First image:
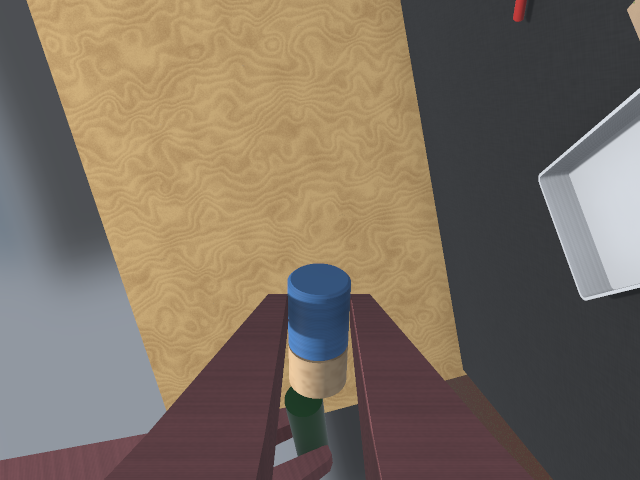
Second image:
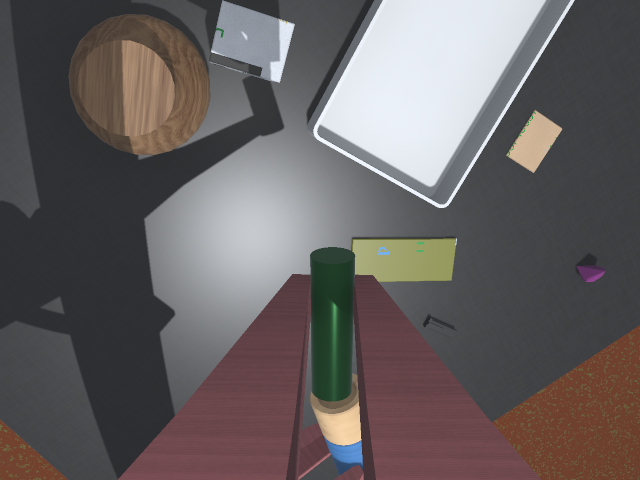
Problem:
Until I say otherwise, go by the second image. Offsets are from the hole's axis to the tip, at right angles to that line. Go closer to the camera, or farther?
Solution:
Farther.
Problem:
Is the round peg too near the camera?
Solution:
Yes
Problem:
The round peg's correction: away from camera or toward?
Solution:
Away from the camera.
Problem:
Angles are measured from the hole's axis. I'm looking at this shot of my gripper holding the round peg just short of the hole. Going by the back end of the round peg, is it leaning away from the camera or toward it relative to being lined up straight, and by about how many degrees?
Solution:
Away from the camera, 8°
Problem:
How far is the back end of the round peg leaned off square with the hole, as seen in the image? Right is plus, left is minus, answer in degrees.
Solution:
17°
